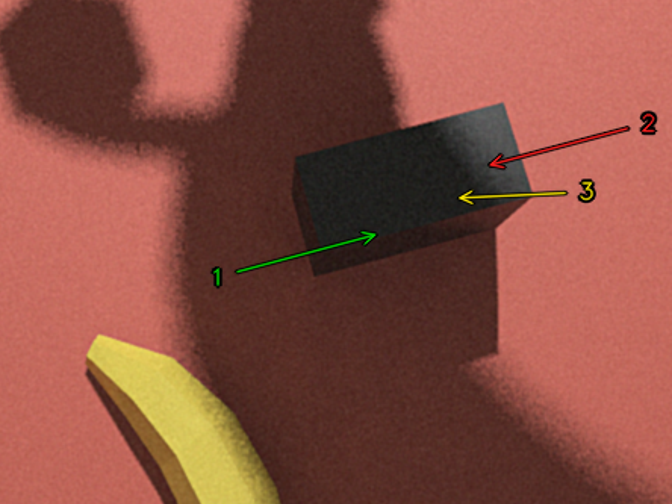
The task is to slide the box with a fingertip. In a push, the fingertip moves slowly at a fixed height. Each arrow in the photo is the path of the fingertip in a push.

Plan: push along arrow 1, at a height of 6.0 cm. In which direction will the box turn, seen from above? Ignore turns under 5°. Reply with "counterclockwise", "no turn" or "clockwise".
counterclockwise
